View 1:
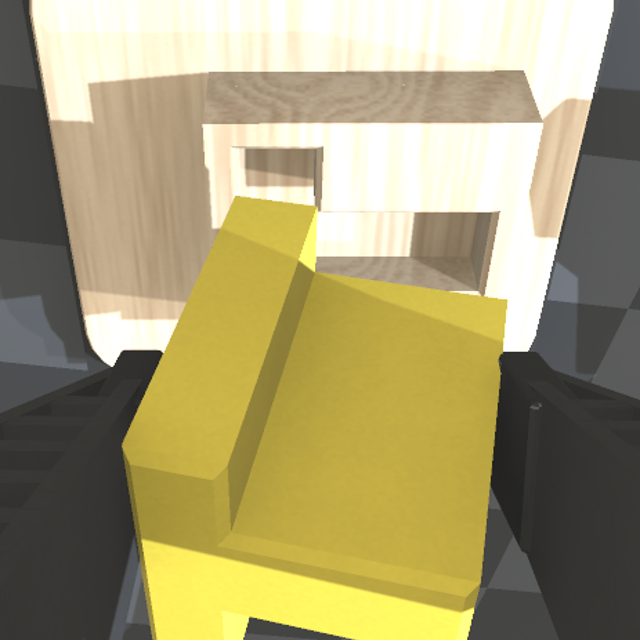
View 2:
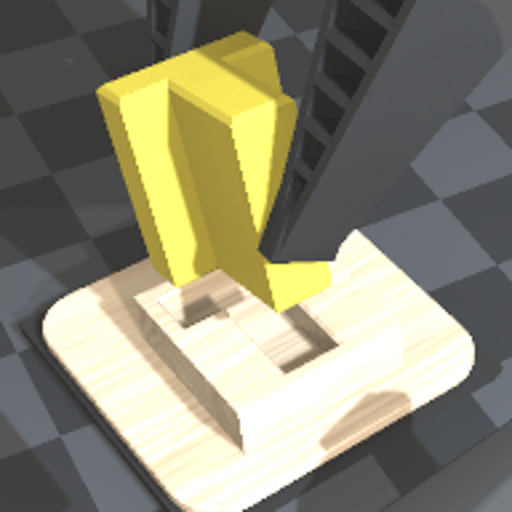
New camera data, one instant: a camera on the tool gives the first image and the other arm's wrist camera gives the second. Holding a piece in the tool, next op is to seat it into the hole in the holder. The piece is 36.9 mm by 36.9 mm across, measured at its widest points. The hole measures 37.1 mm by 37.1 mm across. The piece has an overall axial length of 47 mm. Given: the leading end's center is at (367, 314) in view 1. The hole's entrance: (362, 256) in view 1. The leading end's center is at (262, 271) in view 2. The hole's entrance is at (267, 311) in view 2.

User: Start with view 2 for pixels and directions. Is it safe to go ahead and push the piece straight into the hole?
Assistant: Not yet. Tilt the piece's rear end 6° right and 11° to the near side, pivoting on its leading end. Then guide it straight in.
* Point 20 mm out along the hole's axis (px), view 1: (370, 347)
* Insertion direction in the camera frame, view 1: [0.03, -0.67, 0.74]
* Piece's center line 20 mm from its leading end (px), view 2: (243, 195)
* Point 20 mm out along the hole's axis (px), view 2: (260, 249)
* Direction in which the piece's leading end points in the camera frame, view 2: [0.09, 0.74, 0.67]
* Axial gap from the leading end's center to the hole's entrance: 13 mm
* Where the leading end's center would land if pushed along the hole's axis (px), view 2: (267, 311)
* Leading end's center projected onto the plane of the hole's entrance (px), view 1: (361, 256)
